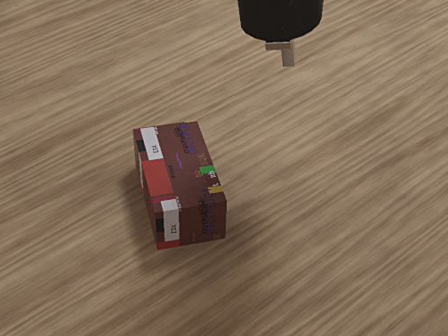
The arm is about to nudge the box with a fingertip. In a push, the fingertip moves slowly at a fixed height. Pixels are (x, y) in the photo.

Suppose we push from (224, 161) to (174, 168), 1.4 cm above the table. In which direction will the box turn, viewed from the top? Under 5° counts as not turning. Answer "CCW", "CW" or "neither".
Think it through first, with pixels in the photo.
In the photo, it goes mostly left.
The center of mass is at (177, 182). Projected to the push's height, it's at (178, 189).
The push's line passes above the center of mass.
Pushing left, above the center of mass, turns it counterclockwise.
Answer: CCW
